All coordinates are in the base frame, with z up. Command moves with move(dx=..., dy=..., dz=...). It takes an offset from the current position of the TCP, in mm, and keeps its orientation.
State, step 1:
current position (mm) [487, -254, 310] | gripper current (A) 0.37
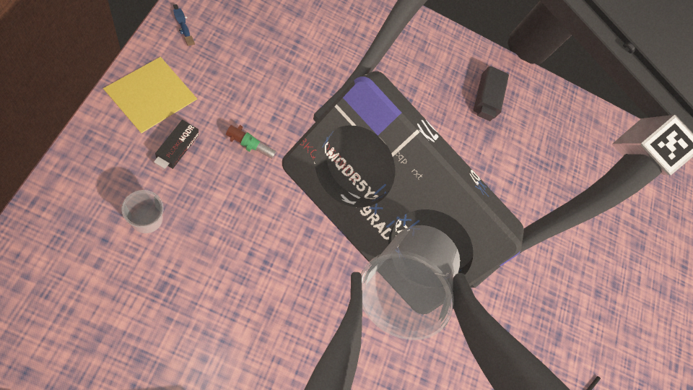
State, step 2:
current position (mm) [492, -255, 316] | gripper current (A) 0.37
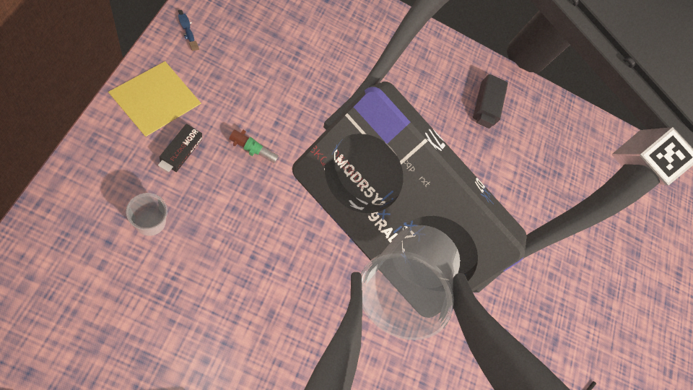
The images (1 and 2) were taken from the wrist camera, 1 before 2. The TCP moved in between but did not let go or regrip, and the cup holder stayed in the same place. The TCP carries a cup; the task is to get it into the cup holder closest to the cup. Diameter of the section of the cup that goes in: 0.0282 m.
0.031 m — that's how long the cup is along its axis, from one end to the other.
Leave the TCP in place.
move(dx=0, dy=0, dz=0)
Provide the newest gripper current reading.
0.37 A
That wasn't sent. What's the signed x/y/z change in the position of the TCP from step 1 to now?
[5, -1, 6]
